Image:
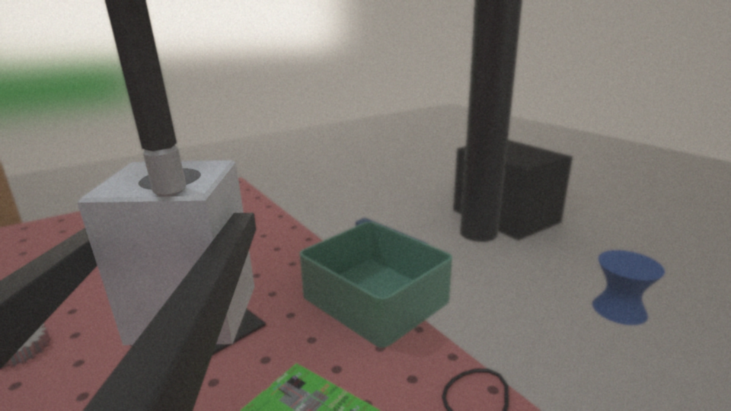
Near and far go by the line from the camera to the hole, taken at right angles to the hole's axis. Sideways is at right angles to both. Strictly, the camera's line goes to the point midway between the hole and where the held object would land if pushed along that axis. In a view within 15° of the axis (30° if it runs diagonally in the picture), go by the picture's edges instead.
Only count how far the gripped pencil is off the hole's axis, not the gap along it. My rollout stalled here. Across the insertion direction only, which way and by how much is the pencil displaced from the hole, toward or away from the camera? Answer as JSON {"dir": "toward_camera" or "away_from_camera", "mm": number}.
{"dir": "toward_camera", "mm": 10.1}
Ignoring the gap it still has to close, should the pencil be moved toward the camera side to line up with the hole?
No
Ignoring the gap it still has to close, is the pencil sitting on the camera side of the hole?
Yes
